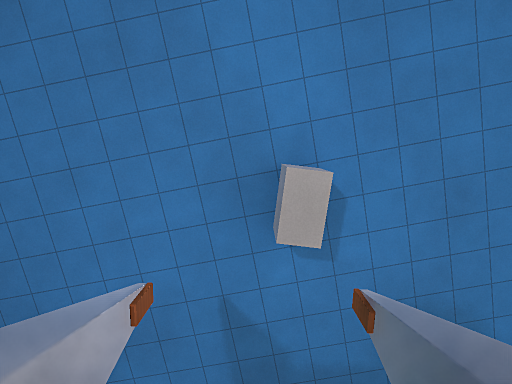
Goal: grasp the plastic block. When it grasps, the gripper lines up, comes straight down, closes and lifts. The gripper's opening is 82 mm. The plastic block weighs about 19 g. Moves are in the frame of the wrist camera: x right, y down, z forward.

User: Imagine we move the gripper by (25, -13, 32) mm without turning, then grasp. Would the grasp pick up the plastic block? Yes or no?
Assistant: No

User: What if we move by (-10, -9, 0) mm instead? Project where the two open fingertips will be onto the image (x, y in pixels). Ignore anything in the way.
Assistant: (129, 270) and (328, 276)

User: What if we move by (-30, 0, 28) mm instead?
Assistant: (115, 272) and (274, 277)

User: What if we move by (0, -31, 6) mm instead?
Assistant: (158, 215) and (347, 221)
